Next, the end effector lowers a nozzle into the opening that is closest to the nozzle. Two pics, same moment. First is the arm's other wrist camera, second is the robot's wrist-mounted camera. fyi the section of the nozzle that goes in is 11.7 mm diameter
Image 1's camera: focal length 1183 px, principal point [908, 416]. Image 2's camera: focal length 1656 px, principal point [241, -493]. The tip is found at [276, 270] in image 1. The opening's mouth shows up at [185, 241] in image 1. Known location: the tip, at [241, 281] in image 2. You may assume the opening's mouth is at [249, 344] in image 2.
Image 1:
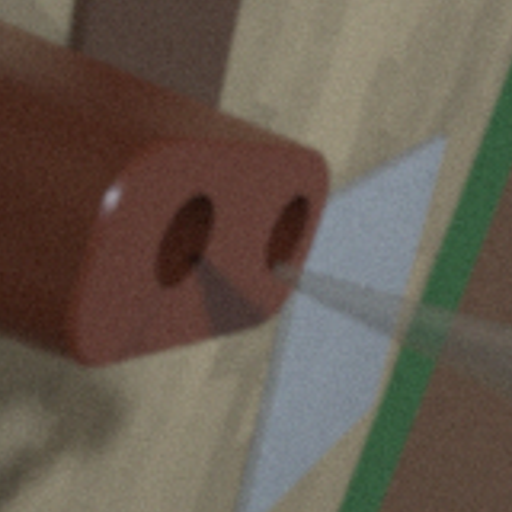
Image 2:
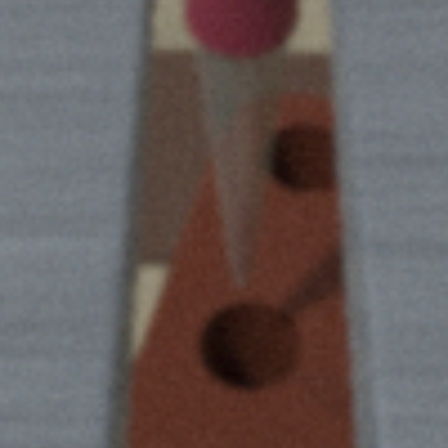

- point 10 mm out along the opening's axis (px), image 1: [259, 270]
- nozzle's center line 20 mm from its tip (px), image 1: [419, 326]
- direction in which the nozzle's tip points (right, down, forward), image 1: [-0.91, -0.37, -0.17]
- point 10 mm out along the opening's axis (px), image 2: [250, 291]
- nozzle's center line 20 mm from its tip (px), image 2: [241, 168]
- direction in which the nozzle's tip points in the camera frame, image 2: [0.00, 0.91, 0.41]
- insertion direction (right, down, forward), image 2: [0.00, 0.91, 0.41]
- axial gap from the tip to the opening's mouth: 12.3 mm
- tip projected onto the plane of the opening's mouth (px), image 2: [241, 347]
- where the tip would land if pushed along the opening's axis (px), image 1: [185, 235]
